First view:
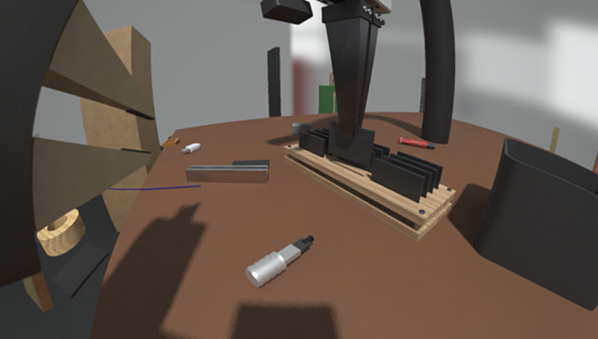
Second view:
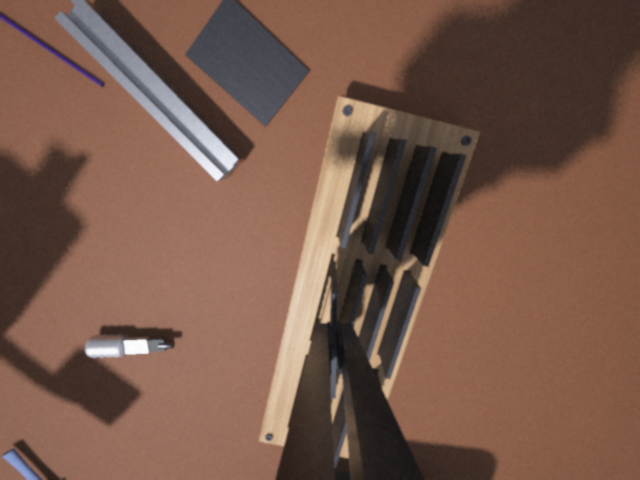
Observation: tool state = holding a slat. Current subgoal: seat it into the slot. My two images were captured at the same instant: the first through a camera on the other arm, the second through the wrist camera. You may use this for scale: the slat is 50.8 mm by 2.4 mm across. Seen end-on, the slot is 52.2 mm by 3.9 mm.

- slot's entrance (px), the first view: [344, 167]
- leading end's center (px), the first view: [348, 159]
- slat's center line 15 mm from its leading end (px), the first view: [349, 145]
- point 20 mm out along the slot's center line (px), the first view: [346, 148]
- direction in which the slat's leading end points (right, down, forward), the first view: [-0.01, 0.91, 0.42]
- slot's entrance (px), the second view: [323, 299]
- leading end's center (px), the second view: [332, 306]
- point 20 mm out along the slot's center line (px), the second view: [324, 317]
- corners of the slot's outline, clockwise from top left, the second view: [331, 253], [339, 254], [316, 341], [309, 340]
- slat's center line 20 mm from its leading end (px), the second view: [333, 328]
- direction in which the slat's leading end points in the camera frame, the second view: [0.02, -0.31, 0.95]
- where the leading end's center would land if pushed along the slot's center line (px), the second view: [332, 300]
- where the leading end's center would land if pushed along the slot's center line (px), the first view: [347, 166]

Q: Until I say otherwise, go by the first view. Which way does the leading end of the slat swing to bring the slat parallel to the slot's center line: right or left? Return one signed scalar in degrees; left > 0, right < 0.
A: -2

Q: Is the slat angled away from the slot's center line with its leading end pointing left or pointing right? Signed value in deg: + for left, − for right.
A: 2

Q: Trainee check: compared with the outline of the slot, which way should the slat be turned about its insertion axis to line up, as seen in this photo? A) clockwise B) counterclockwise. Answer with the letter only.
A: A

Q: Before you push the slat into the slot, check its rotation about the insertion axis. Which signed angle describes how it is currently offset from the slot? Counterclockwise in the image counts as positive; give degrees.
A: +13°

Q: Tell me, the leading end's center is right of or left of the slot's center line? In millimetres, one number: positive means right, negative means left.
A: 3

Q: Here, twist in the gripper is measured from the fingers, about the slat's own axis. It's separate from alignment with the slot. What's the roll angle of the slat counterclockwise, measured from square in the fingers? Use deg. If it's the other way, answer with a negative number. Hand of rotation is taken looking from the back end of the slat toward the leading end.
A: 0

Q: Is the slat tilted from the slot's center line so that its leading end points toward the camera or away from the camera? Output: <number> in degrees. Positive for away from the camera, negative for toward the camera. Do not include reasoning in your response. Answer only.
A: 2

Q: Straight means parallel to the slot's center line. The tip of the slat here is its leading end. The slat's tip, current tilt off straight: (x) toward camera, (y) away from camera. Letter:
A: y

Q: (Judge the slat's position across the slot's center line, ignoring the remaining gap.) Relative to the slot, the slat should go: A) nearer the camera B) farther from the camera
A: A

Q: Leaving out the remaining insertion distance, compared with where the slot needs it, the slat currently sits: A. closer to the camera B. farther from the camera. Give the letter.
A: B
